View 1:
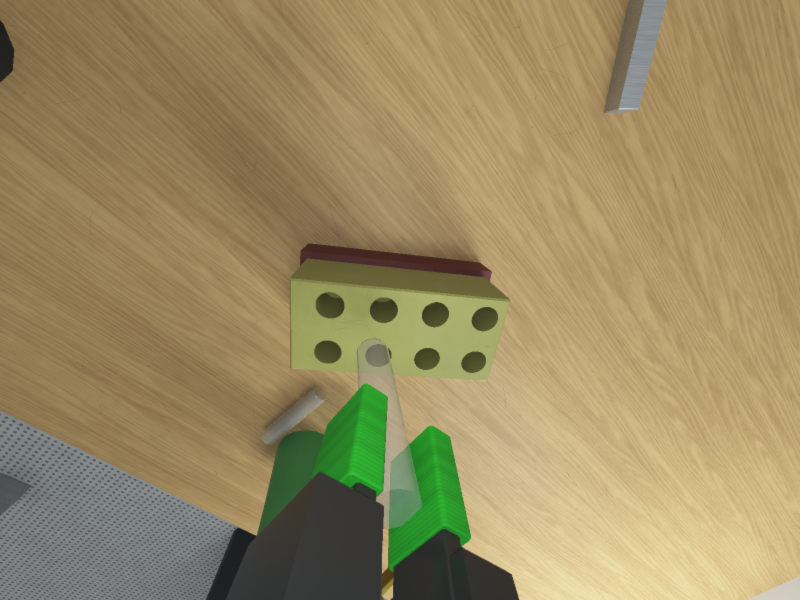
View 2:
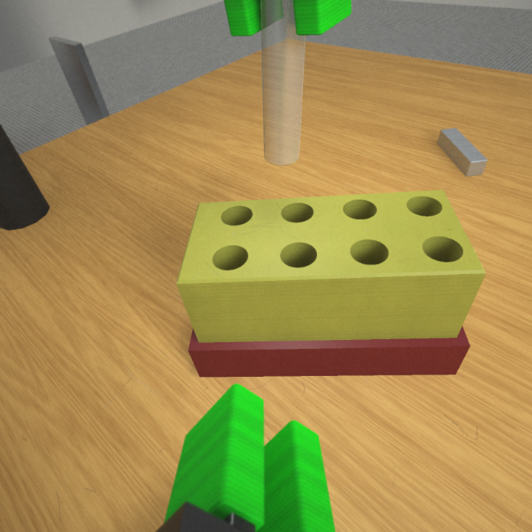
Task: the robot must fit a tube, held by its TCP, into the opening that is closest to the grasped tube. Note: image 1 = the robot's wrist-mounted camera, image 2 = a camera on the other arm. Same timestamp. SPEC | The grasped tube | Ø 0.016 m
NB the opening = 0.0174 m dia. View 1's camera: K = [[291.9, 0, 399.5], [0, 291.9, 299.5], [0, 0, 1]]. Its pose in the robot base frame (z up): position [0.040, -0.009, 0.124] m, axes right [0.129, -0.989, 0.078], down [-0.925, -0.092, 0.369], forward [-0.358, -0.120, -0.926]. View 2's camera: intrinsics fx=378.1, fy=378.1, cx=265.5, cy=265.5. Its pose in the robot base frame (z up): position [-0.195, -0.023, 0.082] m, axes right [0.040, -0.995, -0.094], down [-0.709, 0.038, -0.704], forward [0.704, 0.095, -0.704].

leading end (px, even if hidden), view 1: (372, 351)
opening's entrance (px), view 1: (383, 310)
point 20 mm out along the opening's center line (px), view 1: (384, 324)
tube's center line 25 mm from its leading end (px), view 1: (376, 383)
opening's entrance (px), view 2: (297, 212)
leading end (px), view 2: (281, 157)
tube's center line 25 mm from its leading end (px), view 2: (282, 101)
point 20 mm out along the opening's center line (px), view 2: (295, 179)
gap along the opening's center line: 36.7 mm
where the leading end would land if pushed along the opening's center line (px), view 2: (286, 221)
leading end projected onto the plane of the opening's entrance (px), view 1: (373, 319)

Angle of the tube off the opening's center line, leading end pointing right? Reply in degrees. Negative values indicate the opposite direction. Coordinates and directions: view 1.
-4

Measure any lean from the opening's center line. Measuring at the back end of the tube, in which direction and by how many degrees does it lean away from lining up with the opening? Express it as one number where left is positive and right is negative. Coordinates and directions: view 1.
-4°

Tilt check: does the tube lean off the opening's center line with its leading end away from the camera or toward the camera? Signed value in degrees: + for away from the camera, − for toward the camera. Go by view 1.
-1

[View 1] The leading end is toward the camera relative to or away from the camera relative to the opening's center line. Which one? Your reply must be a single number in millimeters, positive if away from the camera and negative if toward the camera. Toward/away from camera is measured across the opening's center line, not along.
6.3

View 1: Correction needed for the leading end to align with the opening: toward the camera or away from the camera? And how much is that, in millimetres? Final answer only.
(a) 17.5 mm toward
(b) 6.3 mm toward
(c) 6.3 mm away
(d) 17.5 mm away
b

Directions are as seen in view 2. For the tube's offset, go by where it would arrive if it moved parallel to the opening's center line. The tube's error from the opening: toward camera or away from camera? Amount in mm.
Toward camera, 6.9 mm.
